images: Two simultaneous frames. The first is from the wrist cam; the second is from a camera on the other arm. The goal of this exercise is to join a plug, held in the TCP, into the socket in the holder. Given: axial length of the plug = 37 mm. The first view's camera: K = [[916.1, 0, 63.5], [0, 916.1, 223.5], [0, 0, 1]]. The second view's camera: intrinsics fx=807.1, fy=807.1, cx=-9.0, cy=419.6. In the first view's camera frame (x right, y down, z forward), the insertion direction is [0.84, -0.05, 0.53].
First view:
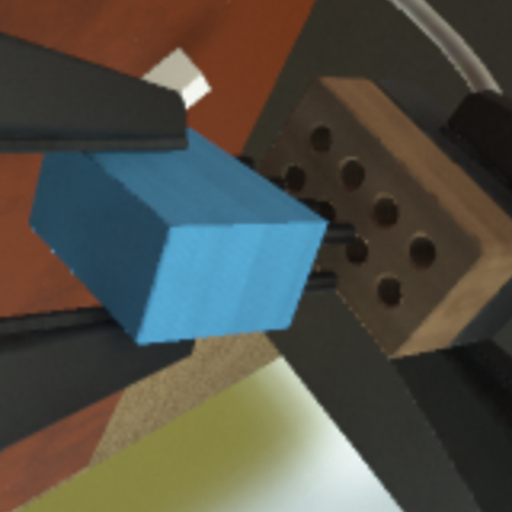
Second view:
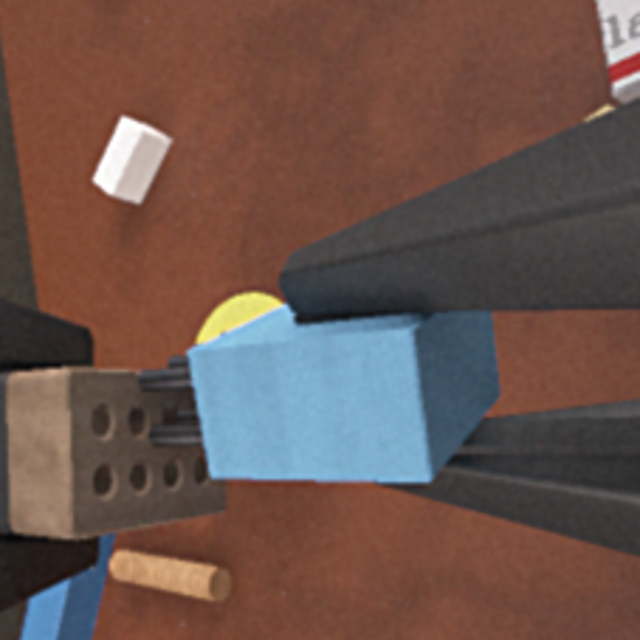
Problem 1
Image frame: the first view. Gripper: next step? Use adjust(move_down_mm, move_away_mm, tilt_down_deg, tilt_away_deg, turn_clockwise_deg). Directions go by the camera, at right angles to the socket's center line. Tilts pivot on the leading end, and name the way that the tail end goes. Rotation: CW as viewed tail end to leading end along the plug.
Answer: adjust(-0.5, -12.1, 2, -2, 16)
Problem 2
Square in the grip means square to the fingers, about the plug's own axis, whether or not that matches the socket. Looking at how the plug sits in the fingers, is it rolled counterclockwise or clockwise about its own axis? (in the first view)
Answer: Clockwise
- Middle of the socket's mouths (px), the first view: (352, 212)
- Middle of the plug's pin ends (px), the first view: (287, 220)
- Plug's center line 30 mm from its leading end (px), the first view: (129, 224)
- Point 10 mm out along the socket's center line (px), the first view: (304, 215)
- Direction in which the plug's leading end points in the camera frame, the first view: [0.86, -0.02, 0.50]
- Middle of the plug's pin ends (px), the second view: (191, 385)
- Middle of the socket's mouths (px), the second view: (156, 448)
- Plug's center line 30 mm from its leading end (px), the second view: (403, 371)
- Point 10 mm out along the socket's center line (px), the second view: (218, 448)
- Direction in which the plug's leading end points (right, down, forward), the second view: [-0.71, 0.03, 0.70]
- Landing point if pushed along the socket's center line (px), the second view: (186, 385)
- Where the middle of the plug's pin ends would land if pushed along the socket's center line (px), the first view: (291, 219)
